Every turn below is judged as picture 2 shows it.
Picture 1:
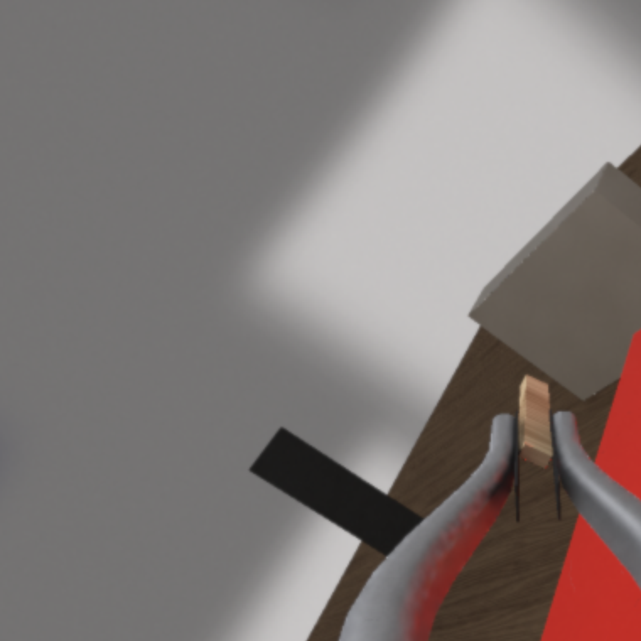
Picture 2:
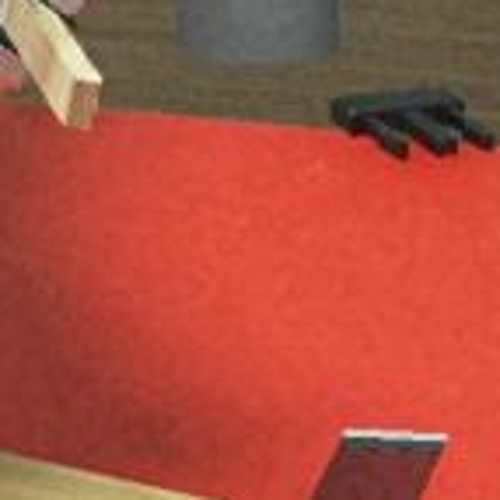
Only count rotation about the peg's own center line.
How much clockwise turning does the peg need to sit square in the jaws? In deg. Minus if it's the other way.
28.6
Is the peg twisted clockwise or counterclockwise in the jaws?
Counterclockwise
